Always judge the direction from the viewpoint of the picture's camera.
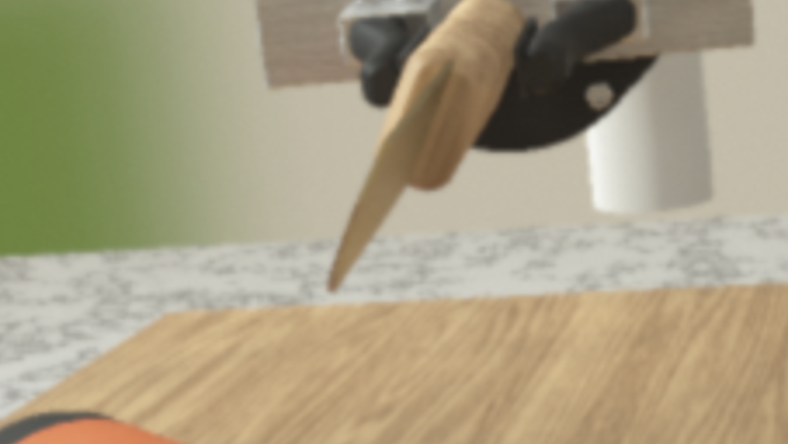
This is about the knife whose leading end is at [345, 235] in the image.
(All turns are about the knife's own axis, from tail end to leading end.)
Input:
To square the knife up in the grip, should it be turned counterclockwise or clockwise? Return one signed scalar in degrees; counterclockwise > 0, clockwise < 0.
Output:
28

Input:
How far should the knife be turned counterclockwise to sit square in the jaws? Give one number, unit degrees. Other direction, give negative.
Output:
28
